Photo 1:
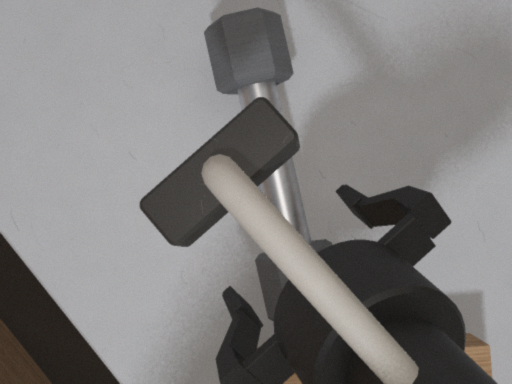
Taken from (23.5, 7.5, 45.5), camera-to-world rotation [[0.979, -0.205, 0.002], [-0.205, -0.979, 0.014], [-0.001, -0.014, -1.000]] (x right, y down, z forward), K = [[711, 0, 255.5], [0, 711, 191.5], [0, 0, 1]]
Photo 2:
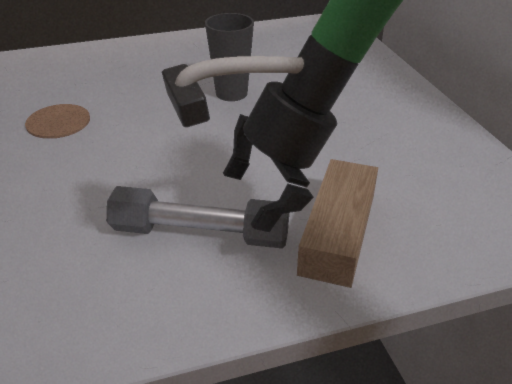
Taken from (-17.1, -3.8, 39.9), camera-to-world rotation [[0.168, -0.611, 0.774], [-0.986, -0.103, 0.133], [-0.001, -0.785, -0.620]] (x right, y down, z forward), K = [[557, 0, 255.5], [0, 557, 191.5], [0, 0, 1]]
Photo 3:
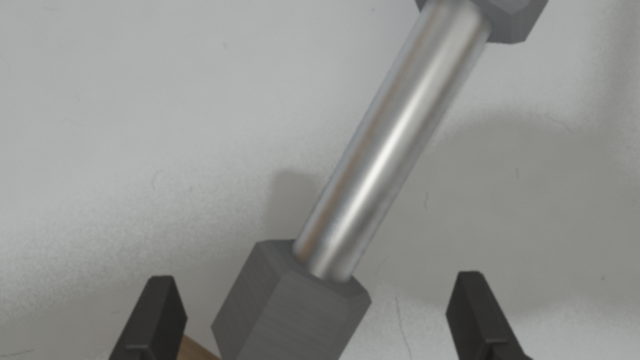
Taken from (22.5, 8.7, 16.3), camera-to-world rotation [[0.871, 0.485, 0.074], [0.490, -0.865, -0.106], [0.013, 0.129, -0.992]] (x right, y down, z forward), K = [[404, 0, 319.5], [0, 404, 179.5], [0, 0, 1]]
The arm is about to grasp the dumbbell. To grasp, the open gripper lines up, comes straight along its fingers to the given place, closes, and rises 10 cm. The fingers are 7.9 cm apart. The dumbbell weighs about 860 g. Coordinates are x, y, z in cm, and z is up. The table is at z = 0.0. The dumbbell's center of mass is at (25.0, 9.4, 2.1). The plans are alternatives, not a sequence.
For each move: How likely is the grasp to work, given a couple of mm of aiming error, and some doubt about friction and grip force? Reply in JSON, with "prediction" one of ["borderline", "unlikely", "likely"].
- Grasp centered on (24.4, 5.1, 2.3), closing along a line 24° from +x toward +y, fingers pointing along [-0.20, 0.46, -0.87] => {"prediction": "unlikely"}
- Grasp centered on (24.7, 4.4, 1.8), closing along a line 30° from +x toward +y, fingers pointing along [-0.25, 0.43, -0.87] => {"prediction": "unlikely"}
